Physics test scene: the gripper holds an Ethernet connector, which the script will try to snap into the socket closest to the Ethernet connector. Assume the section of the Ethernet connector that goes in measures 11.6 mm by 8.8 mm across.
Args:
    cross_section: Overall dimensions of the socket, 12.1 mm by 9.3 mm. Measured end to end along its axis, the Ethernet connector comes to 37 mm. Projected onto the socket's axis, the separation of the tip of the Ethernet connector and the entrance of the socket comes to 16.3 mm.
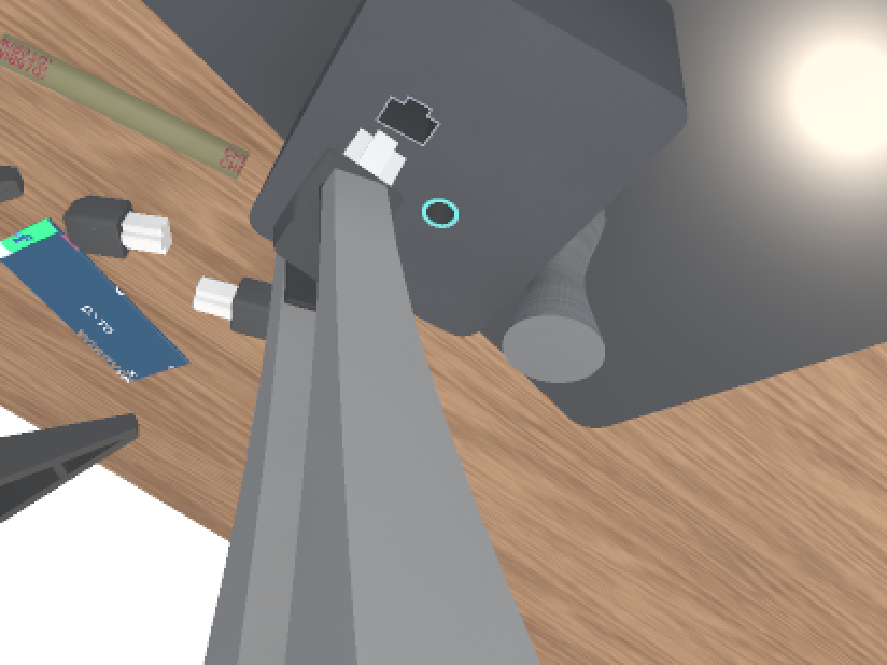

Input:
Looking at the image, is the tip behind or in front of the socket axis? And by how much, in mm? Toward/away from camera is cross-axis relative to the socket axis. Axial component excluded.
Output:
in front, 1.0 mm

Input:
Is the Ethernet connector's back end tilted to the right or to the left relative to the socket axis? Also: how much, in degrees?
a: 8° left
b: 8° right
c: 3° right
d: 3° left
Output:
a

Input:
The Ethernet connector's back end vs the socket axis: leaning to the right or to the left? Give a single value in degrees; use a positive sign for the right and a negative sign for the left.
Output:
-8

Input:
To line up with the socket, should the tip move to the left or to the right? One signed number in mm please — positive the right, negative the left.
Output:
4.4

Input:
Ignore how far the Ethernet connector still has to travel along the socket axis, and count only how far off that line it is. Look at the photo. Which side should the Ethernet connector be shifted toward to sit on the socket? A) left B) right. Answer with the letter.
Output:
B

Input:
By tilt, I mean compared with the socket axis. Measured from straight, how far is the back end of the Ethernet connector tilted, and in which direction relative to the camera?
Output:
2°, toward the camera

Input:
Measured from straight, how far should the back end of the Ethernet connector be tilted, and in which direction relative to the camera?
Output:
2°, away from the camera

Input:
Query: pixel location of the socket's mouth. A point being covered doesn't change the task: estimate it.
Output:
(407, 121)

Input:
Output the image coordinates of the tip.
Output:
(376, 153)

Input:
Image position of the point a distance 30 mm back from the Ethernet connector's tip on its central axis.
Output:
(326, 234)

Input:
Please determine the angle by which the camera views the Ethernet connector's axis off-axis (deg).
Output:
36°

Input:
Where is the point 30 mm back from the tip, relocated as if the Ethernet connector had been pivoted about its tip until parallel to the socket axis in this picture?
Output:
(345, 244)

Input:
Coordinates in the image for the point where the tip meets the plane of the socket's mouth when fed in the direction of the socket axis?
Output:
(390, 112)

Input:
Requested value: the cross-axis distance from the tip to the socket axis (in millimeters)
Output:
4.5 mm
